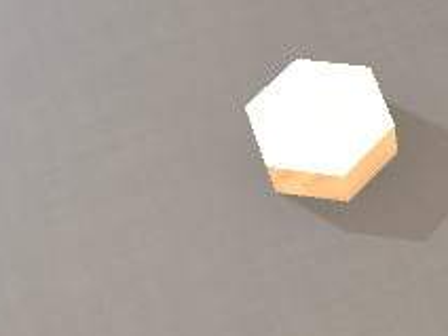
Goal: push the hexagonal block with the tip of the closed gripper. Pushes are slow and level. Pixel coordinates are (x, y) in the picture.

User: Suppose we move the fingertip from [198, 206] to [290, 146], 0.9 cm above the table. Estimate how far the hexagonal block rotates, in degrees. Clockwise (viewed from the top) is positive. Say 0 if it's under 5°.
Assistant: 0

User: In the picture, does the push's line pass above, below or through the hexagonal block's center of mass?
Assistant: Through it

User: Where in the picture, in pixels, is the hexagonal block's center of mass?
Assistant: [322, 129]

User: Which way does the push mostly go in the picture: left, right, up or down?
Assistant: right
